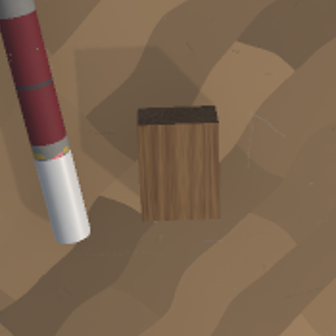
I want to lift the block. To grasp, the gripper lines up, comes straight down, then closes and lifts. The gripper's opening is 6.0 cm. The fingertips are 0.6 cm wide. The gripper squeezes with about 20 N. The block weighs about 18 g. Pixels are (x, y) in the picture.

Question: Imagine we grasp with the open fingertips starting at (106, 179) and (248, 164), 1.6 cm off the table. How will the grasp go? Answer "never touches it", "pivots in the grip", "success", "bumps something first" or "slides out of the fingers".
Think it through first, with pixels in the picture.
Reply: Way in: clear.
The fingers overlap it by 0.5 cm from their tips.
Width at the pads: 3.3 cm
Once gripped, the pads press on it about 5° from head-on.
Weight: about 18 g
Center of mass: (178, 163), 0.2 cm horizontally from the middle of where it's gripped
The pads can hold that.
Answer: success
